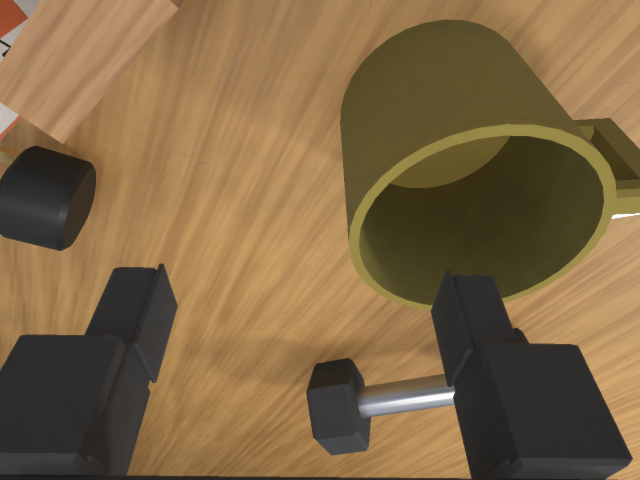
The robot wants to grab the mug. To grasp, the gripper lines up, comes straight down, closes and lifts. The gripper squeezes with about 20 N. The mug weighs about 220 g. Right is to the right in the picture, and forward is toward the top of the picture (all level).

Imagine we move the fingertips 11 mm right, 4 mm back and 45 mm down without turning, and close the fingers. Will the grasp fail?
No
